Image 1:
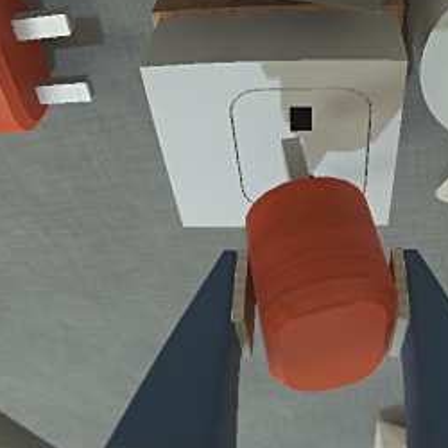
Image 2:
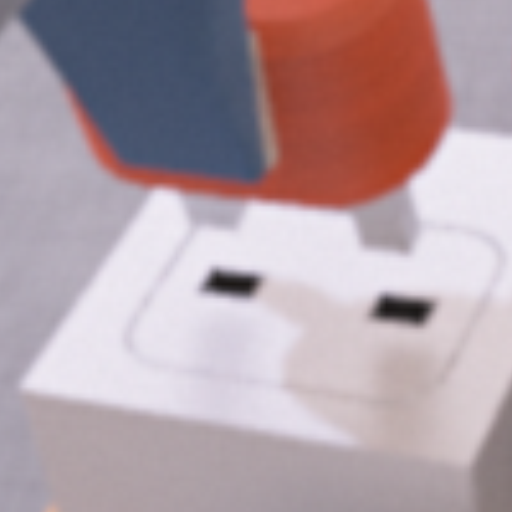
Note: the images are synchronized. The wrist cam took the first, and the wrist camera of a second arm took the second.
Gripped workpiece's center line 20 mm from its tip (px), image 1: [308, 247]
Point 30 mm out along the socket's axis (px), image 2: [279, 88]
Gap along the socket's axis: 0.0080 m
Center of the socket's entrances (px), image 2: [316, 296]
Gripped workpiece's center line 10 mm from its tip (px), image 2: [286, 173]
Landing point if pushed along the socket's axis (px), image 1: [293, 156]

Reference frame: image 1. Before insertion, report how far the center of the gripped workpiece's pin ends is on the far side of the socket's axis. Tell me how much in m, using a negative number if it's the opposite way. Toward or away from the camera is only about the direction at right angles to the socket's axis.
0.0012

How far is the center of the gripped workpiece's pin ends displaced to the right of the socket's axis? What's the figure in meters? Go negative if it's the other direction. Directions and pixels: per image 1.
-0.0022

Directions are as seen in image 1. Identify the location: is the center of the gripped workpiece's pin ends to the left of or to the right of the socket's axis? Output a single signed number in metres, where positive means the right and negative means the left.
-0.0022
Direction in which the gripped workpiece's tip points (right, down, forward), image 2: [0.18, 0.61, 0.77]
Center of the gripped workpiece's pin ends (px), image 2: [305, 230]
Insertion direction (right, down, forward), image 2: [0.11, 0.75, 0.65]
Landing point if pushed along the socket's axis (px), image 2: [314, 283]
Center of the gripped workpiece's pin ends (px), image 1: [292, 180]
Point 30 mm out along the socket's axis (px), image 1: [300, 253]
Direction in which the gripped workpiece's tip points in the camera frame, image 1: [-0.19, -0.77, 0.60]
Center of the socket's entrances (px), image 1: [302, 153]
